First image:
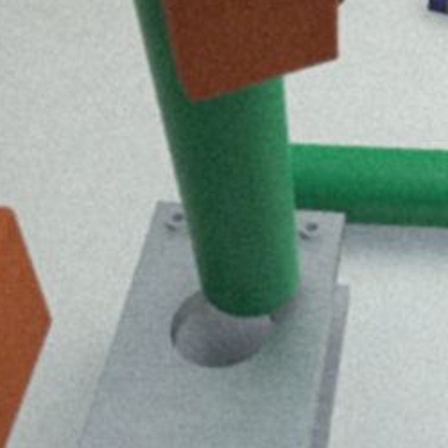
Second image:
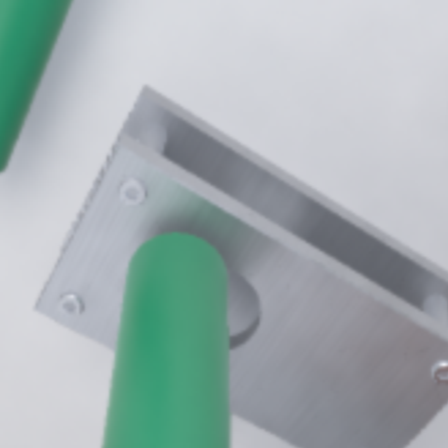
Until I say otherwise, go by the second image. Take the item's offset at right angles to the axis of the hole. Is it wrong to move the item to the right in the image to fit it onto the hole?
No
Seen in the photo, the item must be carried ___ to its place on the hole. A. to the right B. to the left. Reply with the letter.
A
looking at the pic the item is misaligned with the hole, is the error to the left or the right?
to the left
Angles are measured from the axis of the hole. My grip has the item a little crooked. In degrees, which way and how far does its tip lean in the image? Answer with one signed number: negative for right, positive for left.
5°
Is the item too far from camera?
No
